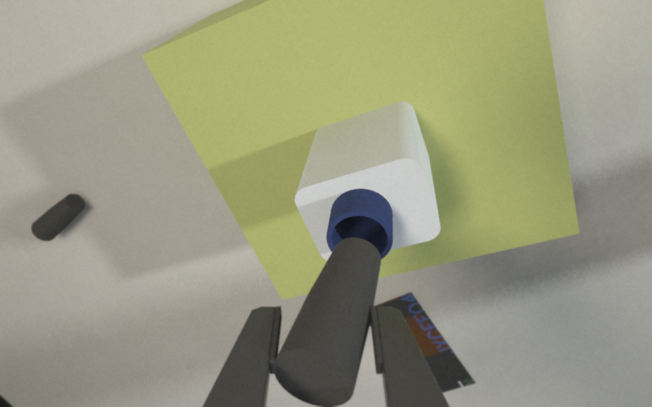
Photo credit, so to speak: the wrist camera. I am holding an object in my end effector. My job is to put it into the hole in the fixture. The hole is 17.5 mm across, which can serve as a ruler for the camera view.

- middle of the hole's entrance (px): (359, 239)
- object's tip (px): (357, 257)
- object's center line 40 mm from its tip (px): (317, 367)
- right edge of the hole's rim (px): (387, 241)
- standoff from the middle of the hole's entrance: 10.7 mm
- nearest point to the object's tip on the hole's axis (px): (357, 260)
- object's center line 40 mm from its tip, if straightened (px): (346, 371)
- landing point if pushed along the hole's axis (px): (359, 235)
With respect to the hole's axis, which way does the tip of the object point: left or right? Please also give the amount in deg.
right, 10 degrees
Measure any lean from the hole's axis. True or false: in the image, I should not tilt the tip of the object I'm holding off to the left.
False
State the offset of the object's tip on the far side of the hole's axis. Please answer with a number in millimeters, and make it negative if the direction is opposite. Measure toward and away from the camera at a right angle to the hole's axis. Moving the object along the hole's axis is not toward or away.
-1.3
